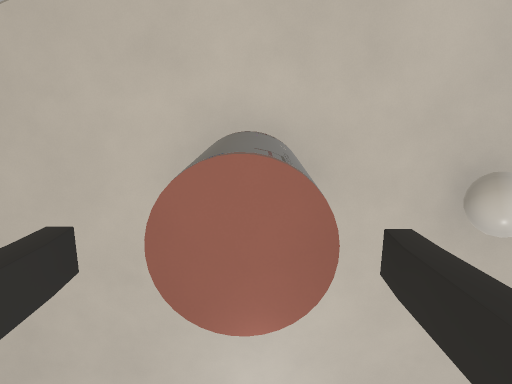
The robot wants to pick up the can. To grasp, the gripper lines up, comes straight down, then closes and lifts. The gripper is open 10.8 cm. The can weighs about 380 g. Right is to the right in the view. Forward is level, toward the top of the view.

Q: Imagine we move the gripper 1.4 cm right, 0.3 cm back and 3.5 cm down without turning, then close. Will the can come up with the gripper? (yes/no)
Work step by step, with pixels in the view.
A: Open fingertips: (145, 226) and (385, 228)
Their height above the table: 8.4 cm
Way in: clear.
The fingers overlap it by 2.6 cm from their tips.
Width at the pads: 7.3 cm
Once gripped, the pads press on it head-on.
Weight: about 380 g
Center of mass: (246, 209), 0.0 cm horizontally from the middle of where it's gripped
The pads can hold that.
Answer: yes

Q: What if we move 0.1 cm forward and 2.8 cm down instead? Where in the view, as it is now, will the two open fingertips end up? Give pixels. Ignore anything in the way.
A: (108, 221) and (360, 223)
